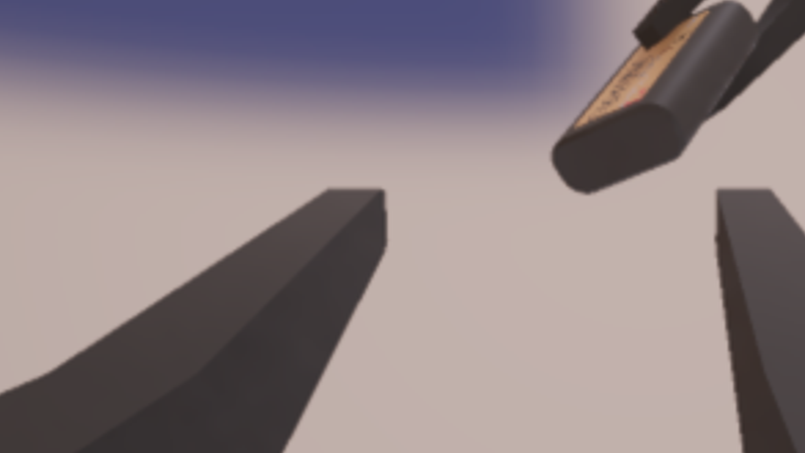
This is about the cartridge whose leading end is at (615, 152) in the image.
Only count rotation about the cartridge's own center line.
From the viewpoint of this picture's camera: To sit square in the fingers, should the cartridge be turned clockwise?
No

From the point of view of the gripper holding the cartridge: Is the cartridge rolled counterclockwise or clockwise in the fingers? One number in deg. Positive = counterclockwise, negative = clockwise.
9

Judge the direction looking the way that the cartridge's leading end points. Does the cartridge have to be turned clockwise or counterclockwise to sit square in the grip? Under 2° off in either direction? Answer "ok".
Clockwise
